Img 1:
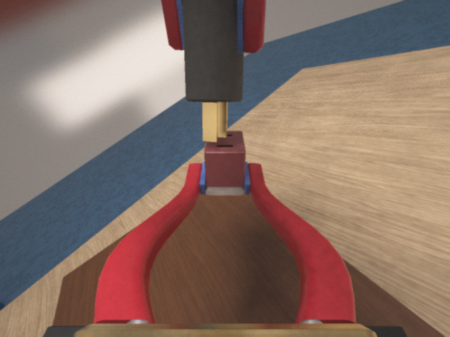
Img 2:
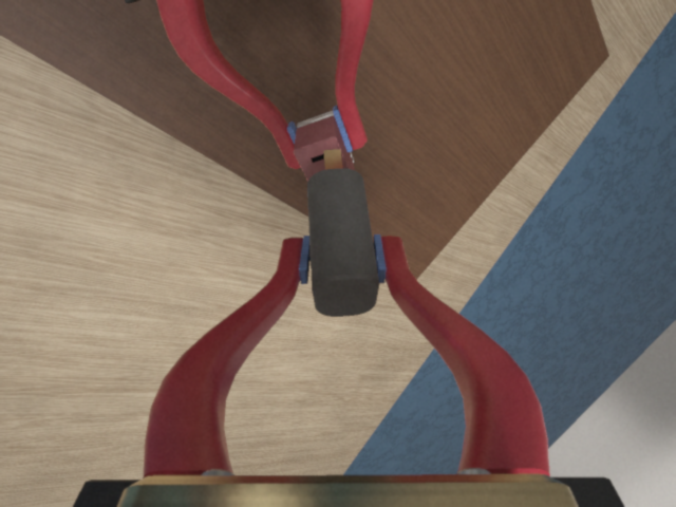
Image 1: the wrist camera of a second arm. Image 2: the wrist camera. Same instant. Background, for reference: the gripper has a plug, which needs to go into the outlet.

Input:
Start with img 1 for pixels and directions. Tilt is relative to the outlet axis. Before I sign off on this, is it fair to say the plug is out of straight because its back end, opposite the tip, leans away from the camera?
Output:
Yes

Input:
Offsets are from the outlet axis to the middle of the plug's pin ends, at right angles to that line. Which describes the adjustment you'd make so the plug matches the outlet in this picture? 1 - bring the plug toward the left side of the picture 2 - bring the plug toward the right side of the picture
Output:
2

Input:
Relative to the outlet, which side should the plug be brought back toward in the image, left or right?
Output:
Right

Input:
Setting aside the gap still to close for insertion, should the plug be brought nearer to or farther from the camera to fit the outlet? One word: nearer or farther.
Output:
farther
